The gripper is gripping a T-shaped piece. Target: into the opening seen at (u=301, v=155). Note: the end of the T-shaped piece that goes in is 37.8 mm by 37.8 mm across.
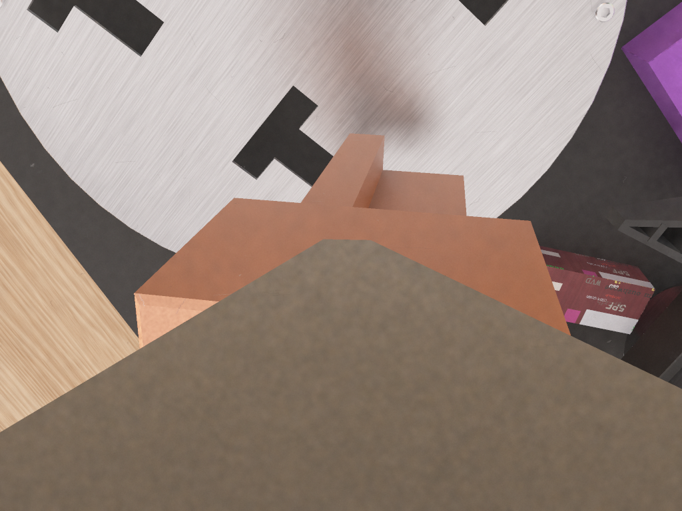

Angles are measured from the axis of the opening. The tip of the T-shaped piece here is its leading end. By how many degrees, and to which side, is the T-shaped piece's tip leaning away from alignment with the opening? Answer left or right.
9 degrees, right
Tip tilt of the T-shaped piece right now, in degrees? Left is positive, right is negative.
-9°
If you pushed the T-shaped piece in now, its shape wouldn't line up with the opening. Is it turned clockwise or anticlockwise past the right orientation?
It's turned anticlockwise past it.
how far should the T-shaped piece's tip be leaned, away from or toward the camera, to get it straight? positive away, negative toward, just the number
-7°
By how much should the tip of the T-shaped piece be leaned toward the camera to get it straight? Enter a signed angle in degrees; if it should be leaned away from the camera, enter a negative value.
7°
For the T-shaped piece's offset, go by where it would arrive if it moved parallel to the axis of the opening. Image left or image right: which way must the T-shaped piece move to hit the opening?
Image left
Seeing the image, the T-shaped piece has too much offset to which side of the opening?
The right
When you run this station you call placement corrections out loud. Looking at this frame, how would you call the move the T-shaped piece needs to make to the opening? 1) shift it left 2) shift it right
1
